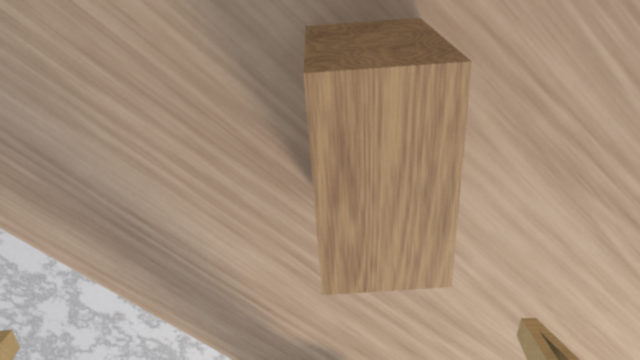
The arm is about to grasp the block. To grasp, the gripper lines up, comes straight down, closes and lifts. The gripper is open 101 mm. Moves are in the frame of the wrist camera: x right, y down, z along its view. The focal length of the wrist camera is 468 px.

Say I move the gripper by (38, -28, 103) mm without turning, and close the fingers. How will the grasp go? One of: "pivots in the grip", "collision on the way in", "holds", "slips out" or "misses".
holds

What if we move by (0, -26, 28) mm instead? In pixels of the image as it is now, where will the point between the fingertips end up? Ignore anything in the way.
(280, 199)

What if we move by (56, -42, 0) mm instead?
(547, 124)
